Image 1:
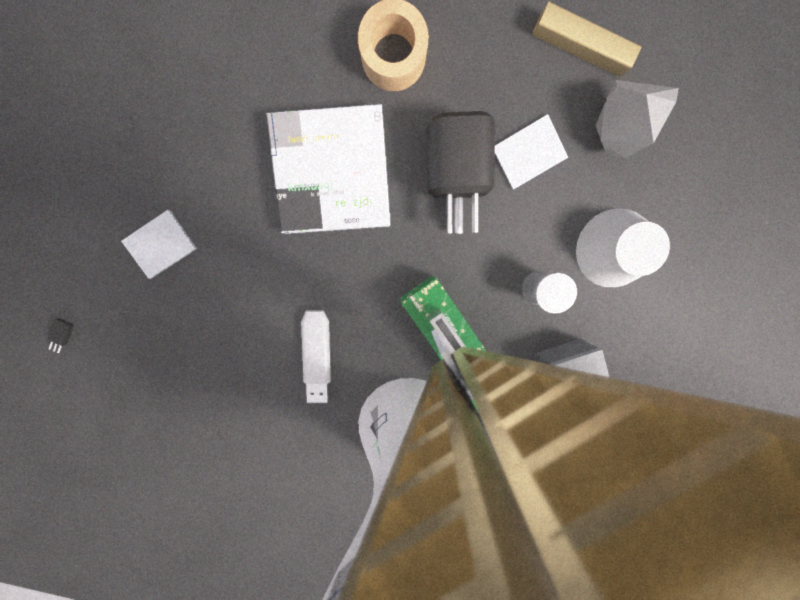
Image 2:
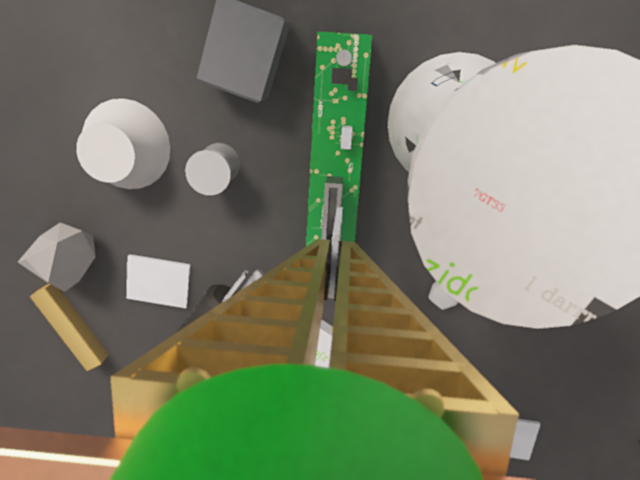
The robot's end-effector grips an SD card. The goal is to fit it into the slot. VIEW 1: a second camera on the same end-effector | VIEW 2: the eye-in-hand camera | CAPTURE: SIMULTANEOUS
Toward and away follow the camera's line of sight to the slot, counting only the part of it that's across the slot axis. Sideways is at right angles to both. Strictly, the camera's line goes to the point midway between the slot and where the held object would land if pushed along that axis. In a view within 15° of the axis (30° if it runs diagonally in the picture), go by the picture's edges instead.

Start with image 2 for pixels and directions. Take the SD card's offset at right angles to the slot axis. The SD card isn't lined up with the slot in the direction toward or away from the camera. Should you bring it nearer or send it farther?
Nearer

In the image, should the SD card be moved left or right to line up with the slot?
Left

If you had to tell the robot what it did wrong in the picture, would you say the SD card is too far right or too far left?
I'd say it's too far right.
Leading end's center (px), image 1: (449, 352)
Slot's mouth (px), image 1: (452, 341)
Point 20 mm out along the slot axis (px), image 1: (460, 353)
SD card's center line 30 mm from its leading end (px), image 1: (461, 378)
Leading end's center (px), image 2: (337, 236)
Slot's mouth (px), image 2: (331, 216)
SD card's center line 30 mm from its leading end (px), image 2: (334, 264)
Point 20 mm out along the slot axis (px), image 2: (328, 231)
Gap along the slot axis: 17 mm
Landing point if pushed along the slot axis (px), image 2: (339, 223)
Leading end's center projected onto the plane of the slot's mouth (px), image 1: (443, 341)

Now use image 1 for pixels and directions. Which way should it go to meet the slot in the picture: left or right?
Right

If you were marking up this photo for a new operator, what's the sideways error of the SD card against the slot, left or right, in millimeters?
Left, 4 mm
